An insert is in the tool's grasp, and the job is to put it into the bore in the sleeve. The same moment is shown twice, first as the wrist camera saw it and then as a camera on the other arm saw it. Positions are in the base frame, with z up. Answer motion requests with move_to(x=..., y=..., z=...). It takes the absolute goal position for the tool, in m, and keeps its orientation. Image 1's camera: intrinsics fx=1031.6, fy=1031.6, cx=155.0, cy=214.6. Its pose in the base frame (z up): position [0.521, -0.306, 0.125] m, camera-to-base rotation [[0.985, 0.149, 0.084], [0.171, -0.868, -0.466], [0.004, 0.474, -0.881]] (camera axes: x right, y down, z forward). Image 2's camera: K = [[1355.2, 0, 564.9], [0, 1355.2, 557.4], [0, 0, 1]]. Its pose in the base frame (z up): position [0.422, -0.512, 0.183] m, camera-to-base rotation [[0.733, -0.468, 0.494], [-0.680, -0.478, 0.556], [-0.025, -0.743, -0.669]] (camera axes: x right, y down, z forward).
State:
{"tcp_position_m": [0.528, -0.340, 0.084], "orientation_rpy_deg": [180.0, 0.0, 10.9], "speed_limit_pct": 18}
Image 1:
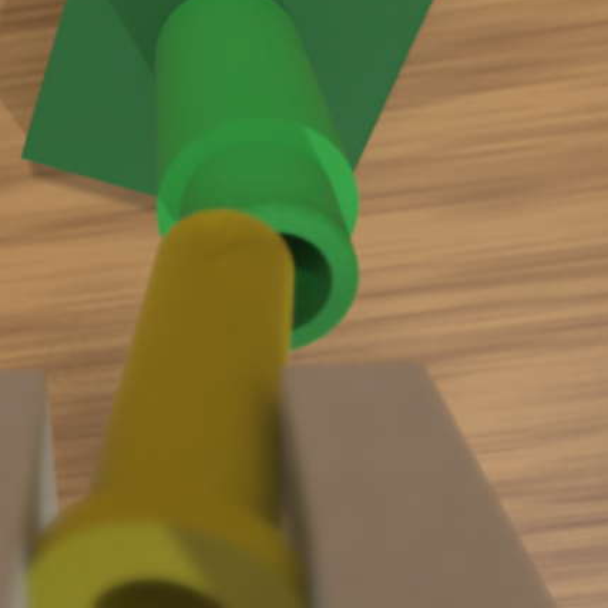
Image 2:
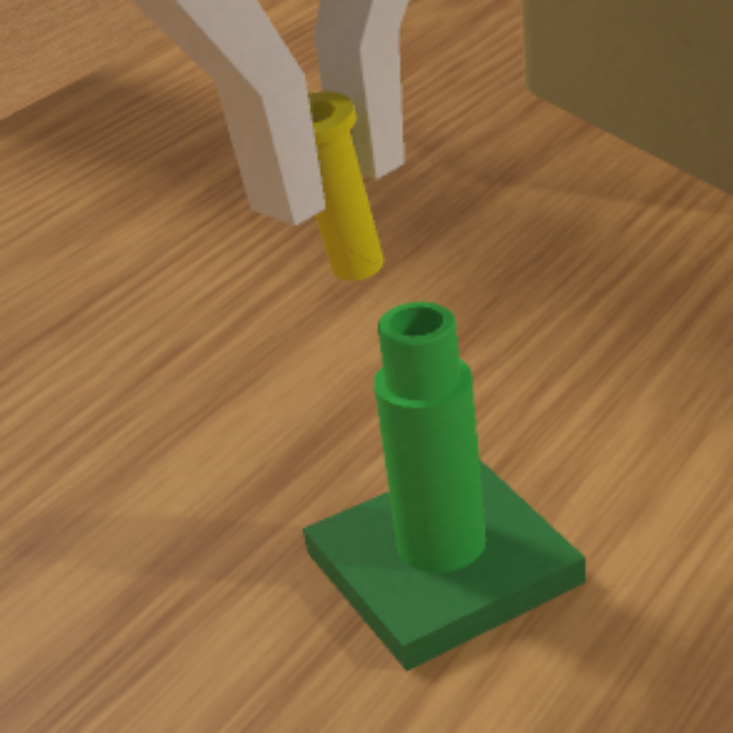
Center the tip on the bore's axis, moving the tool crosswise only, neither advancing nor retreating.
move_to(x=0.534, y=-0.347, z=0.084)
